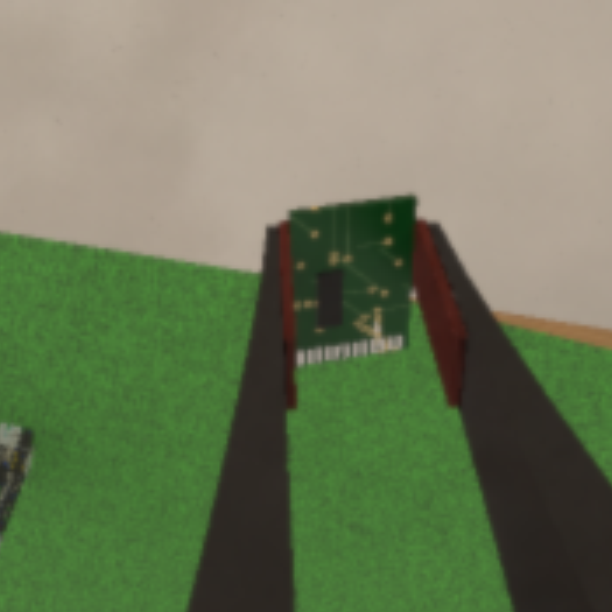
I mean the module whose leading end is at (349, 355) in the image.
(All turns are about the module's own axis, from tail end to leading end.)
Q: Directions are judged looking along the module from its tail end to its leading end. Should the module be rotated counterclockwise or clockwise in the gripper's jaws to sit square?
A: clockwise

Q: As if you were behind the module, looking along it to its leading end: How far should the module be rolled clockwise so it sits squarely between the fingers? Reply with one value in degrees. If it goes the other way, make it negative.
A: 11
